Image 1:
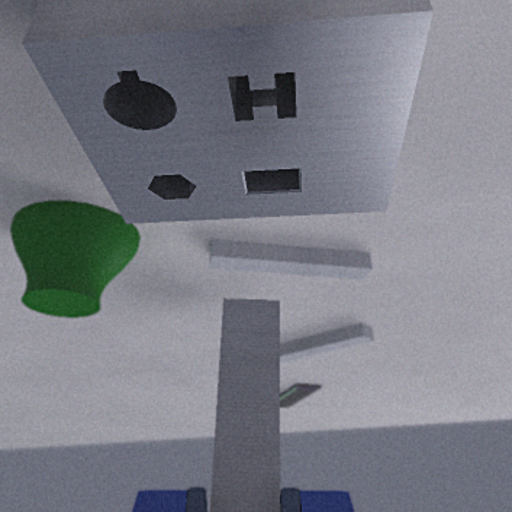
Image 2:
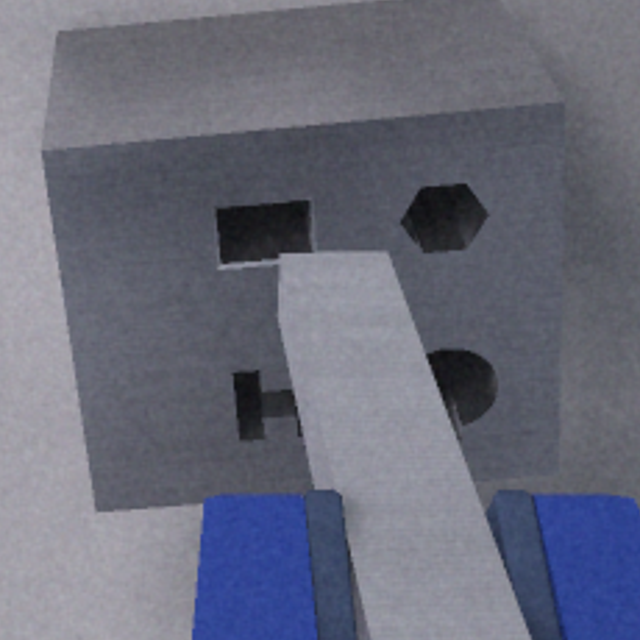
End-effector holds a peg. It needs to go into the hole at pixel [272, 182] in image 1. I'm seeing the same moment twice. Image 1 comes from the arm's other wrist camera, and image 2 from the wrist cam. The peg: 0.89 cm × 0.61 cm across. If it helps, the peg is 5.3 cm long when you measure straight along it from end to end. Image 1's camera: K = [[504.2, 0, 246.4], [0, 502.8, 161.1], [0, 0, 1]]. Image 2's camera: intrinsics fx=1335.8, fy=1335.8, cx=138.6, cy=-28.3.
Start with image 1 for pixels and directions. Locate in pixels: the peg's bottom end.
(251, 305)
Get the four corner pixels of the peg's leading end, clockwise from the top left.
(223, 298), (279, 300), (277, 313), (224, 311)
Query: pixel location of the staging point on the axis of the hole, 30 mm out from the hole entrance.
(278, 362)
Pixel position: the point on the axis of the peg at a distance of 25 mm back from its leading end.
(245, 489)
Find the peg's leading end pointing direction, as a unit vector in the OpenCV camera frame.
[0.03, -0.81, 0.58]
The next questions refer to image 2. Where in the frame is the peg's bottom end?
(331, 283)
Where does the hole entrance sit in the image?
(265, 234)
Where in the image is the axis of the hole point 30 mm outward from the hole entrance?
(299, 449)
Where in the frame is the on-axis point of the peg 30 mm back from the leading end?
(411, 560)
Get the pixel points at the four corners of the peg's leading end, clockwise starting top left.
(280, 253), (387, 251), (382, 313), (277, 315)
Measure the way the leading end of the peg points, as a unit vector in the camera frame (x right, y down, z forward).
[-0.03, -0.36, 0.93]
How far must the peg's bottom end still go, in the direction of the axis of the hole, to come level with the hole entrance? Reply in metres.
0.0191 m
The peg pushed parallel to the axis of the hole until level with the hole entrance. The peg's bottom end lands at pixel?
(305, 166)
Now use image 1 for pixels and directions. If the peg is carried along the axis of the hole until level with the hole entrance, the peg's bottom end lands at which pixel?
(251, 205)
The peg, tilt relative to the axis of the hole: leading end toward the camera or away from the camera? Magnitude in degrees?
Toward, 1.1°
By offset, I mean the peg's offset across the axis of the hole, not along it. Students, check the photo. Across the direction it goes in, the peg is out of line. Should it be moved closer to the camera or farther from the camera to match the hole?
Closer
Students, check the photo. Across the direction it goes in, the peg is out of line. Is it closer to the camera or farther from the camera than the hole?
Farther
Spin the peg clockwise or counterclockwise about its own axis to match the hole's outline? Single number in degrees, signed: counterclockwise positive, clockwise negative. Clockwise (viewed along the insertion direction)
6.0
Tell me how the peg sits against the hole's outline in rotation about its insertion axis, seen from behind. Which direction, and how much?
Clockwise, 6.0 degrees
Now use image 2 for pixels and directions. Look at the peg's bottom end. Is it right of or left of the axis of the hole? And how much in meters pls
Right, 0.0051 m
